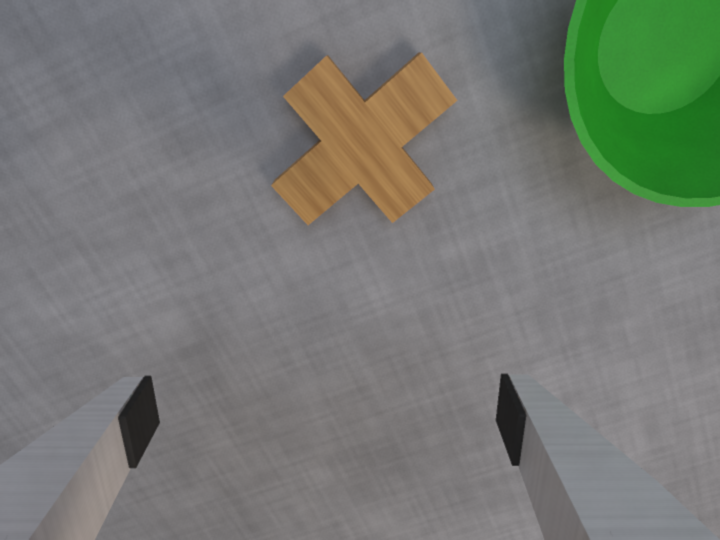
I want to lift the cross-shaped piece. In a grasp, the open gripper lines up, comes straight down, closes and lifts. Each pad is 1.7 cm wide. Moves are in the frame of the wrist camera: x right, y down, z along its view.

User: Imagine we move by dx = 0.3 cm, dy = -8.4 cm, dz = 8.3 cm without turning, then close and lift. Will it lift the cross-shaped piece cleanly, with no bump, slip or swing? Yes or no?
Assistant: Yes
